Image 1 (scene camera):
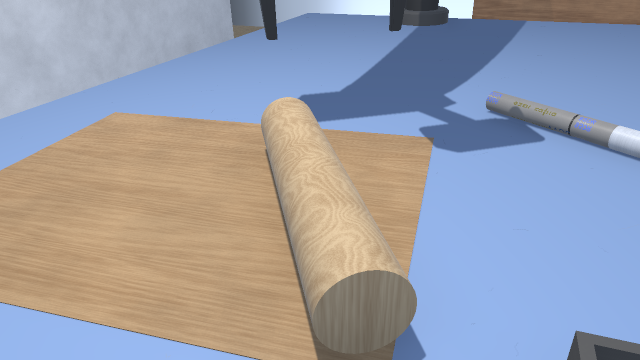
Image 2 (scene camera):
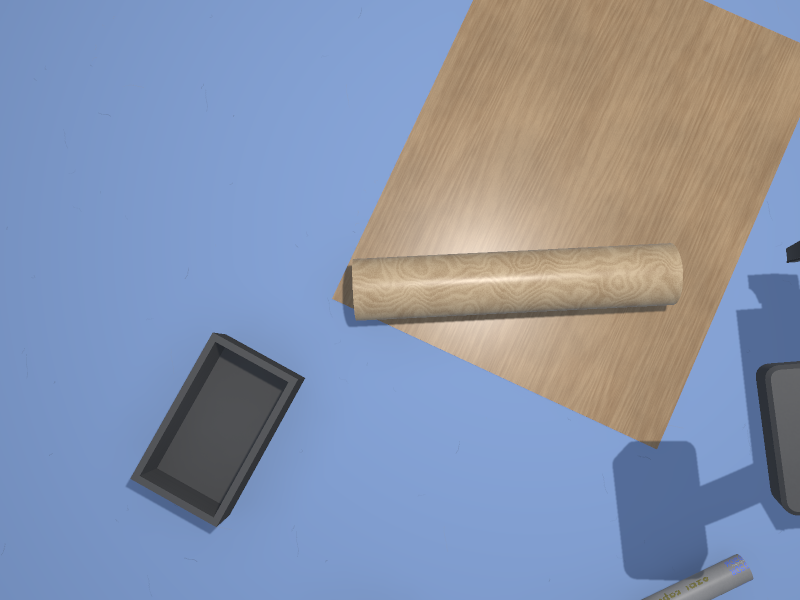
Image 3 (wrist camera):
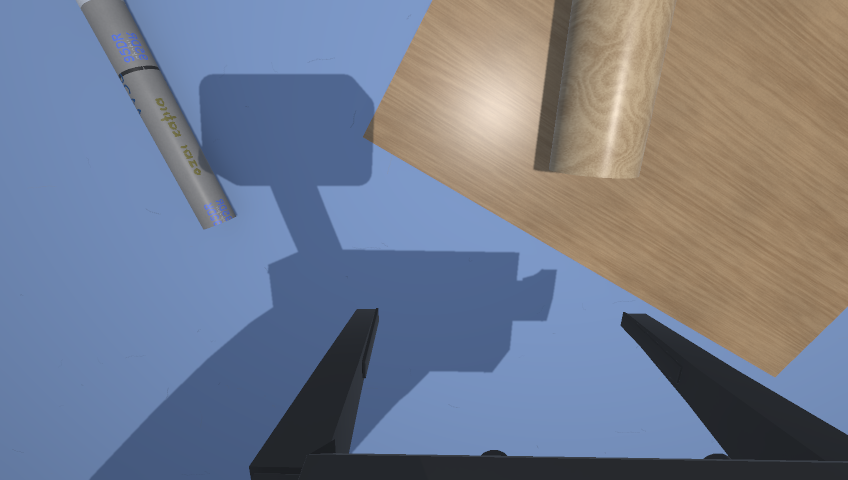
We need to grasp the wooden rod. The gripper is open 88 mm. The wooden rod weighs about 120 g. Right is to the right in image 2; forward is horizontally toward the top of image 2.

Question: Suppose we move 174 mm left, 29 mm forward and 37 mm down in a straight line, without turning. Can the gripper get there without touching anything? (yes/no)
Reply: yes
